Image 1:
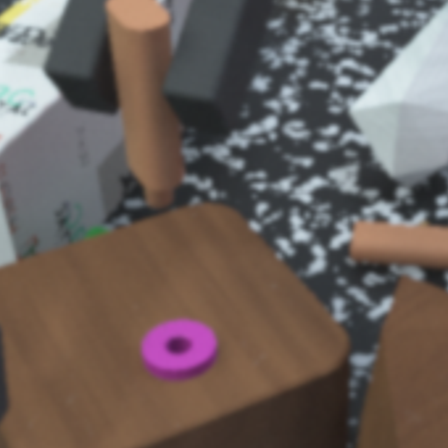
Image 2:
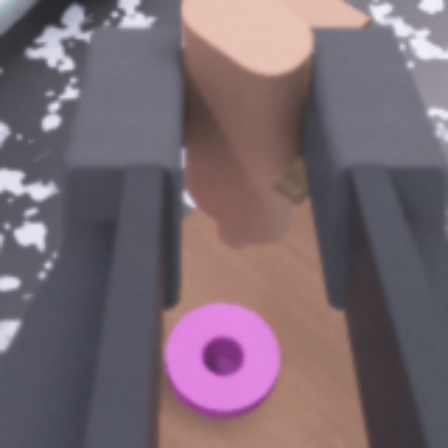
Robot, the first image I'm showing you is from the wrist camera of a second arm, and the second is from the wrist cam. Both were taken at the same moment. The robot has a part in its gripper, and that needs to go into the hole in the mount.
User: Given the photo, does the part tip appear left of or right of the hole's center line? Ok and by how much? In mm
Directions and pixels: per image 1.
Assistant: right, 0.1 mm

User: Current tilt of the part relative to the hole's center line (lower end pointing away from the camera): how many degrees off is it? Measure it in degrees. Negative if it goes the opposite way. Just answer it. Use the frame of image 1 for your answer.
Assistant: 3

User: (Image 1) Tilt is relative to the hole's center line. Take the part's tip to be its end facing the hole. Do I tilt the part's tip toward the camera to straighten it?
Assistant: Yes.

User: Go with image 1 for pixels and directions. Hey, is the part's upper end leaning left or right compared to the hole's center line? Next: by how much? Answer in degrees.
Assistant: right, 1°
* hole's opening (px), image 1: [178, 344]
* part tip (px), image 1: [159, 200]
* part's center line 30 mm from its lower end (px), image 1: [141, 45]
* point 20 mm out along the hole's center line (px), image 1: [167, 264]
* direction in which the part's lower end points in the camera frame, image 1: [0.01, 0.71, 0.70]
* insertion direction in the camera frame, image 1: [0.03, 0.75, 0.67]
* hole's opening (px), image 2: [222, 355]
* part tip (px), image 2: [238, 231]
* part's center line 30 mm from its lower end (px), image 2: [244, 64]
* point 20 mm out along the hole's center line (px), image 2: [231, 286]
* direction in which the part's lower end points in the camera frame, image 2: [0.00, 0.61, 0.79]
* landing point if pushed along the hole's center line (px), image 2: [223, 357]
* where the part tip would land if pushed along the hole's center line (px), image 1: [179, 343]

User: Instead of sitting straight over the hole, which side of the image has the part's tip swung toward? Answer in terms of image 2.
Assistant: Right

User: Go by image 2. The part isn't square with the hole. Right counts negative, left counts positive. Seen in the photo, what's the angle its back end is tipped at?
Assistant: 2°
